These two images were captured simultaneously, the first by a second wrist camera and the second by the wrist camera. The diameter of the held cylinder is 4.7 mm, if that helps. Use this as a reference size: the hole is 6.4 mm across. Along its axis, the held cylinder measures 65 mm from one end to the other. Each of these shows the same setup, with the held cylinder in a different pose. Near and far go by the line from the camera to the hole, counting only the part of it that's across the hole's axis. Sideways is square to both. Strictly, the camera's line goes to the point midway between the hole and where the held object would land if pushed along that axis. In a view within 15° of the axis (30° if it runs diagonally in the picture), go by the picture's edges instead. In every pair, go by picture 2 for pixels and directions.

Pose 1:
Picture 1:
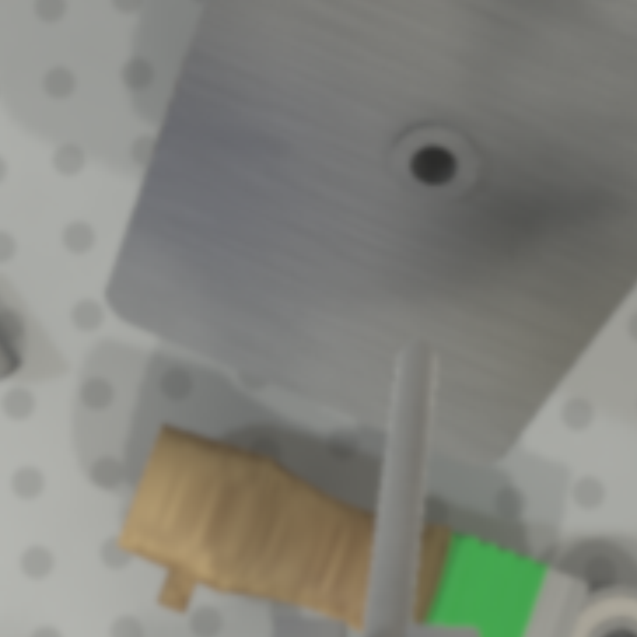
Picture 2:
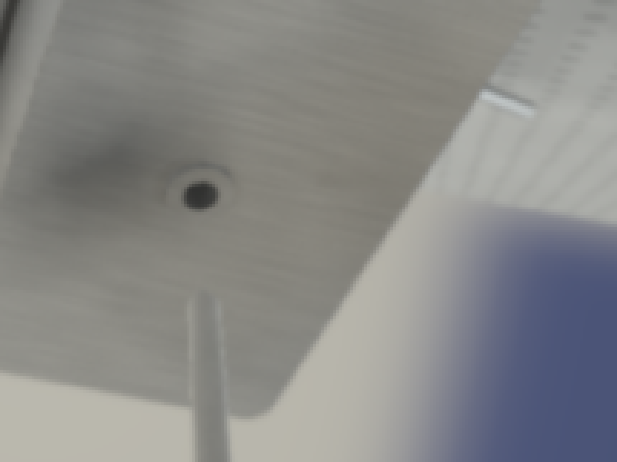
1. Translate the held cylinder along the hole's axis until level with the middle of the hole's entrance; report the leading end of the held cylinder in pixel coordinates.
(184, 173)

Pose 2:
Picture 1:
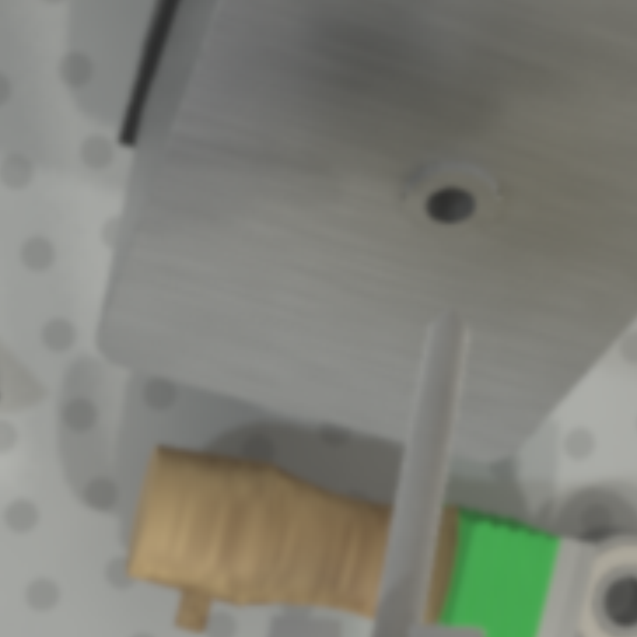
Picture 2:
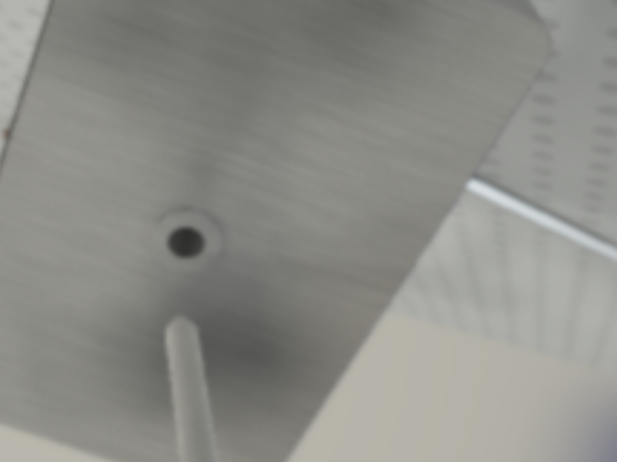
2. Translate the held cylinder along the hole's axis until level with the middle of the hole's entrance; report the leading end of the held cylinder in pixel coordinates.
(186, 252)

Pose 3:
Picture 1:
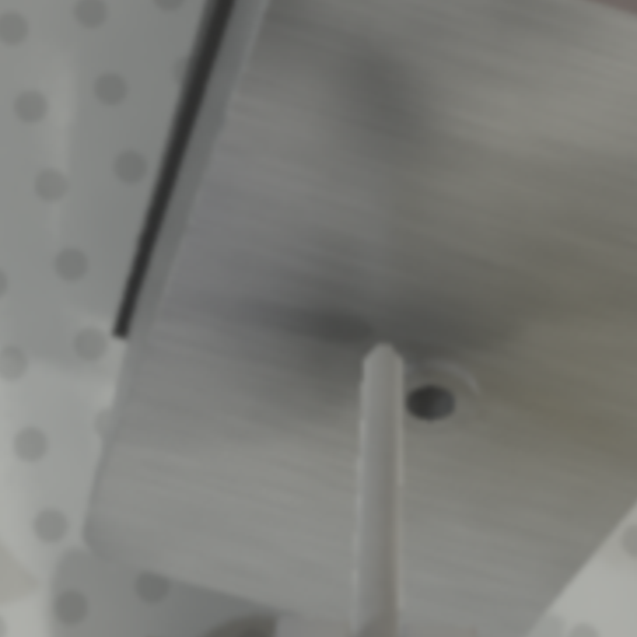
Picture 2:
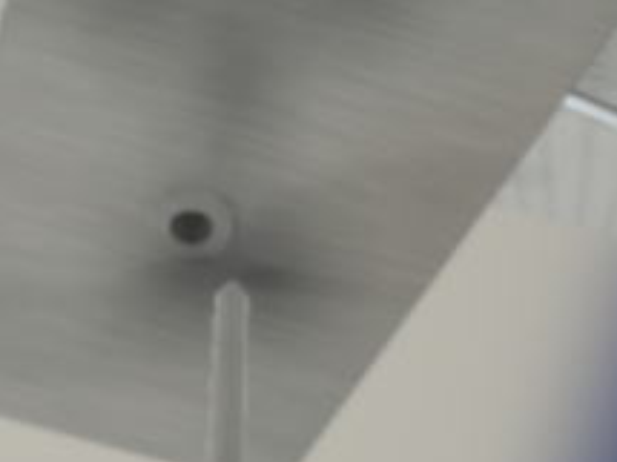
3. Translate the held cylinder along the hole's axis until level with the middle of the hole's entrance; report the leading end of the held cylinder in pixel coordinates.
(232, 281)

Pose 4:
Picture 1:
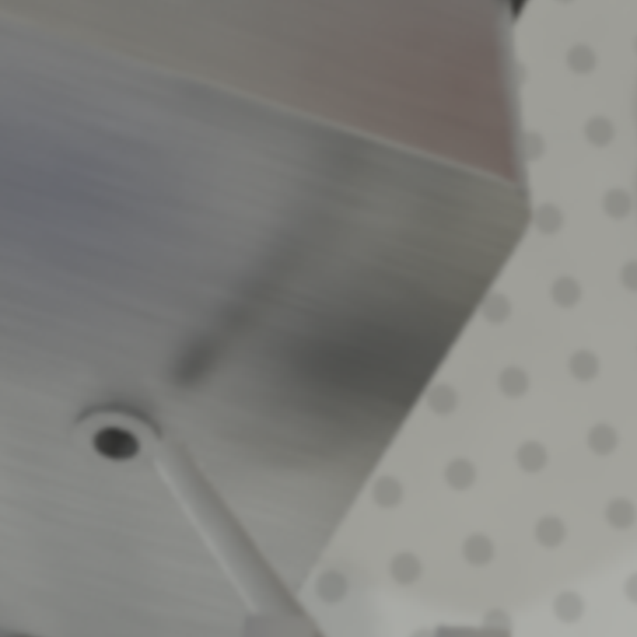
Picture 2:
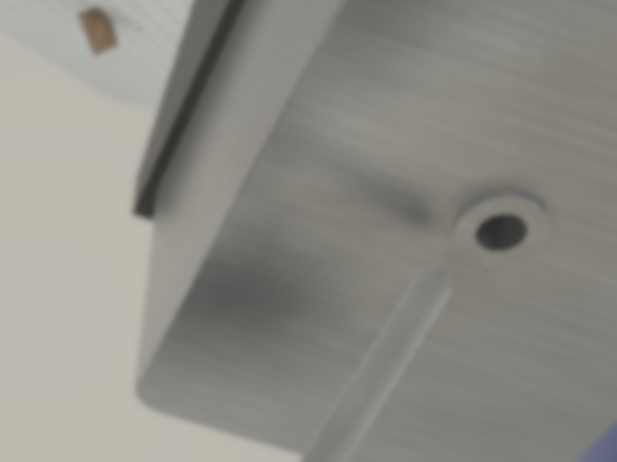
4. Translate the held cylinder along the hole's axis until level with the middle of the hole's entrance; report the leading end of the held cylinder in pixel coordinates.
(439, 253)

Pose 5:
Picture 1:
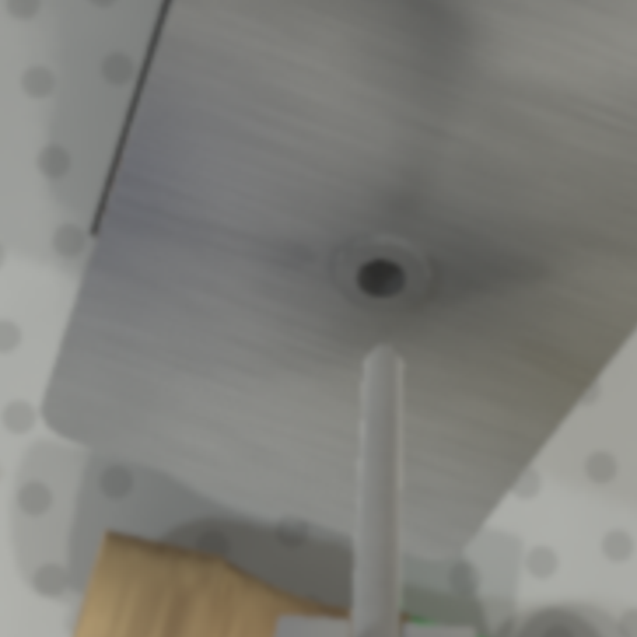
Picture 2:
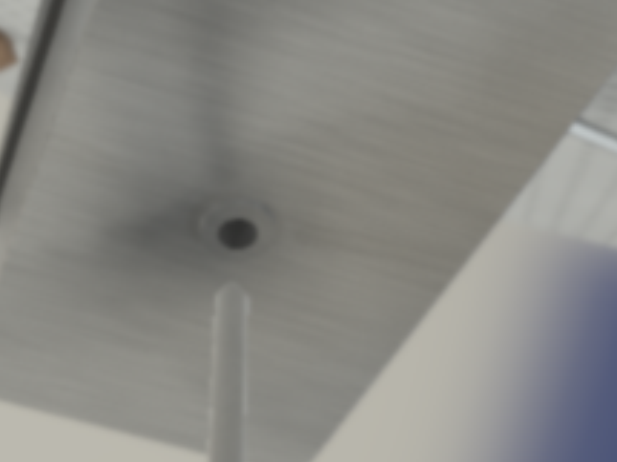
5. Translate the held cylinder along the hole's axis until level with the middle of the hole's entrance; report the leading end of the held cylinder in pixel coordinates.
(229, 231)
